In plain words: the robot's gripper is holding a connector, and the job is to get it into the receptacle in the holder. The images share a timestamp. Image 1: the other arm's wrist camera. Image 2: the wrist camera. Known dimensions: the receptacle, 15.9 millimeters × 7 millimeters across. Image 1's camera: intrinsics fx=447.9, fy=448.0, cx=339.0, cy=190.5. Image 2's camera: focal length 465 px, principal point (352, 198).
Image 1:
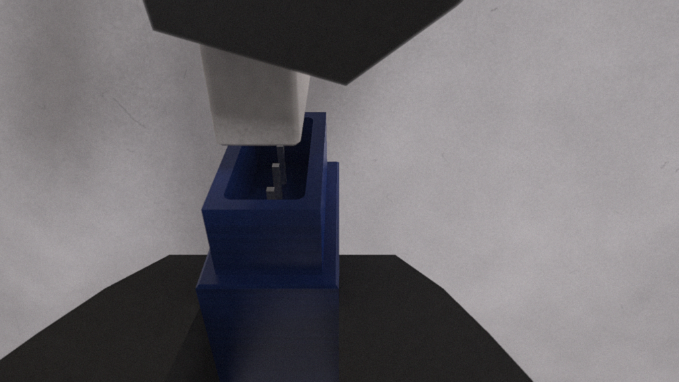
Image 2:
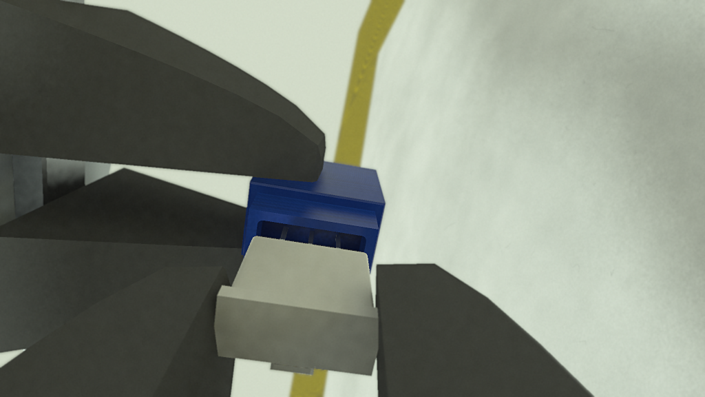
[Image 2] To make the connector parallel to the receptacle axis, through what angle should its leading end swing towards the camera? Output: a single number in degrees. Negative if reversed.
0.0
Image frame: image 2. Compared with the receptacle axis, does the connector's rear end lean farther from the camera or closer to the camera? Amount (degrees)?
0.0°
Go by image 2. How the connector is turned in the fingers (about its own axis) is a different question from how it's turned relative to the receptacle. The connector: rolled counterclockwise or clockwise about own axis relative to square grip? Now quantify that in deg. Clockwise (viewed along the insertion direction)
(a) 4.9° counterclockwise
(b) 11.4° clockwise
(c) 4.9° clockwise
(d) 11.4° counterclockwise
b
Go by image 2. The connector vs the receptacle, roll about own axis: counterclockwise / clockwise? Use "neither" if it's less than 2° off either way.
neither
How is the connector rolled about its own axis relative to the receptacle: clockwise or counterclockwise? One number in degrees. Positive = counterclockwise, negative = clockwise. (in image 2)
0.0
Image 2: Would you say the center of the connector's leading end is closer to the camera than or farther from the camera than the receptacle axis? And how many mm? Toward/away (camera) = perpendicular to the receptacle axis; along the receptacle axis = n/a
0 mm
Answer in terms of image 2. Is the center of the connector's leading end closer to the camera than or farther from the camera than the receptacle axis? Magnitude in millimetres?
0 mm
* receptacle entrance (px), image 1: (274, 152)
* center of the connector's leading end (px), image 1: (270, 106)
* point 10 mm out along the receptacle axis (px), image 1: (264, 51)
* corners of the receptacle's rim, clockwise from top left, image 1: (251, 117), (313, 117), (304, 199), (221, 199)
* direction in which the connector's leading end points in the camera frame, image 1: [0.00, 0.82, 0.57]
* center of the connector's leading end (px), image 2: (307, 265)
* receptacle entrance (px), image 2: (309, 250)
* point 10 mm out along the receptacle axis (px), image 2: (304, 284)
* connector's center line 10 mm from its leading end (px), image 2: (301, 305)
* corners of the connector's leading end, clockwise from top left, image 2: (252, 234), (368, 252), (359, 295), (247, 278)
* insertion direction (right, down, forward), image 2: [-0.03, -0.33, 0.95]
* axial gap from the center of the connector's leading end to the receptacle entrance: 5 mm
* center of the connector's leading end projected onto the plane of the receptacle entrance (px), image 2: (309, 250)
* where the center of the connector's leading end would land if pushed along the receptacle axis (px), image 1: (274, 152)
